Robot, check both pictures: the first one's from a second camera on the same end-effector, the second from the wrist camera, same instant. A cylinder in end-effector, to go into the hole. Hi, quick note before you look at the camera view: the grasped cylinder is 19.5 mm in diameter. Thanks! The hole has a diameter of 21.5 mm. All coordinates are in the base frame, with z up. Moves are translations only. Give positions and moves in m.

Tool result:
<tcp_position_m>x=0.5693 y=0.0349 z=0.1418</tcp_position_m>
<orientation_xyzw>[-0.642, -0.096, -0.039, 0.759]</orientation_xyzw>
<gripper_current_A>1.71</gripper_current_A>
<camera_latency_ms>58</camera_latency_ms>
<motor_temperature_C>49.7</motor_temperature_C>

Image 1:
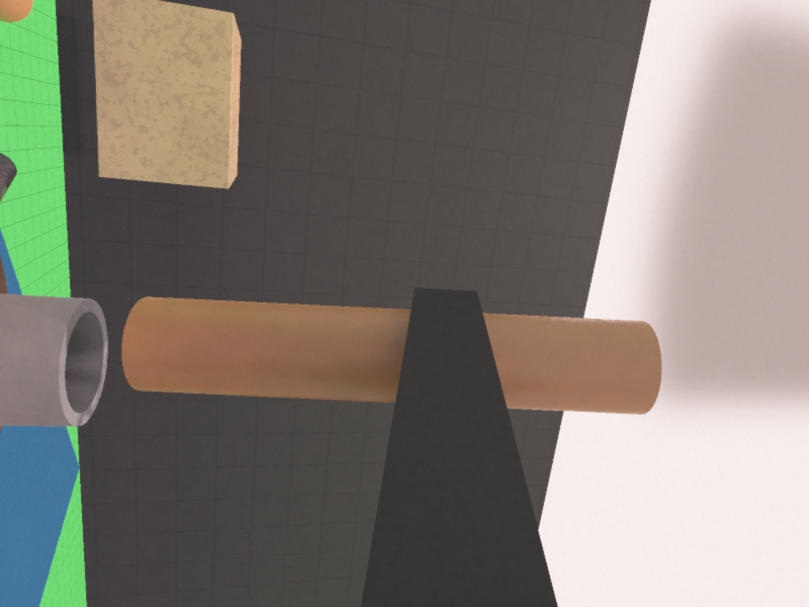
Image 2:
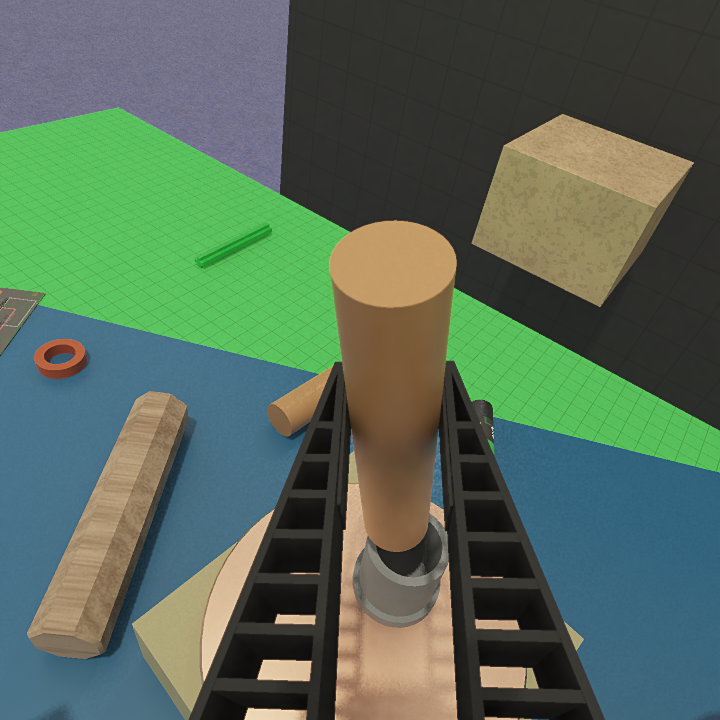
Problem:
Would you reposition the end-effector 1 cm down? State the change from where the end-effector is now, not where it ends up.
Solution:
x=0.0000 y=0.0000 z=-0.0100
